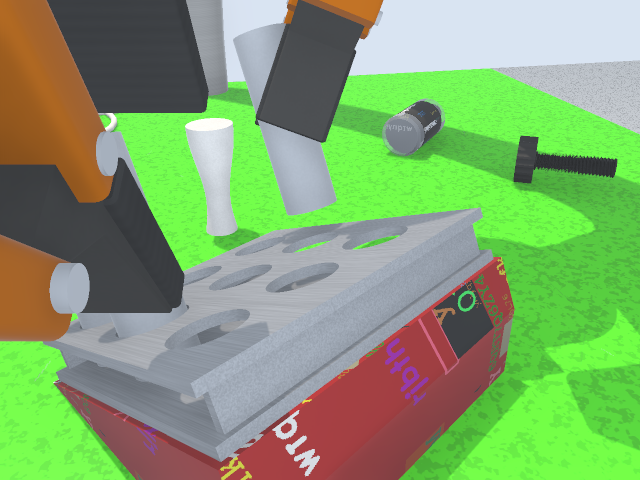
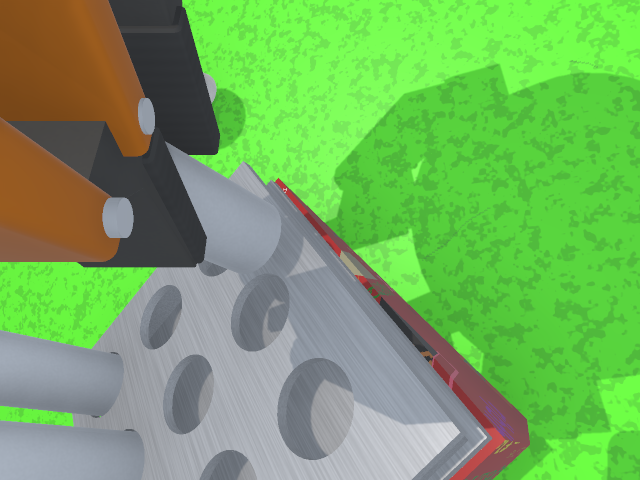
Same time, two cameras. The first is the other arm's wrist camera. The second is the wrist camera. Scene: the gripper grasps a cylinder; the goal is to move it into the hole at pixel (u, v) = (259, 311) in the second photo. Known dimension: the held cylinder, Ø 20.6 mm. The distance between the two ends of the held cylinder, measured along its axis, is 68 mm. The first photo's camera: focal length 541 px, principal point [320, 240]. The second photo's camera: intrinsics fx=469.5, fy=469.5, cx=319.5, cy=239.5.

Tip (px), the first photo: [311, 206]
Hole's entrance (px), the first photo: [310, 242]
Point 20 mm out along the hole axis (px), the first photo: [293, 190]
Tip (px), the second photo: [252, 237]
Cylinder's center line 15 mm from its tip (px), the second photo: [209, 216]
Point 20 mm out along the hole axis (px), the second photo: [202, 290]
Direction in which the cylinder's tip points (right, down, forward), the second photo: [0.59, 0.34, 0.73]
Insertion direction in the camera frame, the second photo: [0.60, 0.36, 0.71]
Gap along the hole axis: 10 mm
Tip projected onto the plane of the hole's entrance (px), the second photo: [277, 250]
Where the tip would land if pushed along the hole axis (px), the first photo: [319, 230]
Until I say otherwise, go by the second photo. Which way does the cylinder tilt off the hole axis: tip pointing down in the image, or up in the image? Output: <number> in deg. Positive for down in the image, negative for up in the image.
-1
